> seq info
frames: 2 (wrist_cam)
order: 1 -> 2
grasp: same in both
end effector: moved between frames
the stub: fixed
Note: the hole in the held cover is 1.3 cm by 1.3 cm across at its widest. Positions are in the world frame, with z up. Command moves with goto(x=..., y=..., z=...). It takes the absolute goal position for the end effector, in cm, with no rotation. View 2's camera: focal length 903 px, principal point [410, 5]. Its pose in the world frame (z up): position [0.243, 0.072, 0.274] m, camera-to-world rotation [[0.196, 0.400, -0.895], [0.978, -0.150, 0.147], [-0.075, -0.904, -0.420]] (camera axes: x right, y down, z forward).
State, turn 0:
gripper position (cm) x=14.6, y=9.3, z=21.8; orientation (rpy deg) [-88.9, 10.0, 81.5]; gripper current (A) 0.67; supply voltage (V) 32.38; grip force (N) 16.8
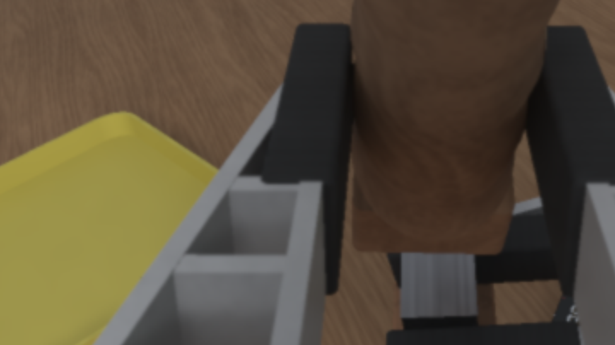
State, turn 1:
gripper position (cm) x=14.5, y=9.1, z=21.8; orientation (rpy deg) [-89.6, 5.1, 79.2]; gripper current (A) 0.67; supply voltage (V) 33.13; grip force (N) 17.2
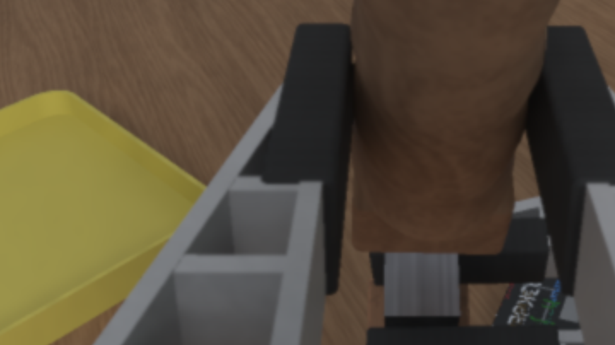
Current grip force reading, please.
17.2 N
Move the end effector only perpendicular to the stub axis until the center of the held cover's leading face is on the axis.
goto(x=14.6, y=9.1, z=21.7)
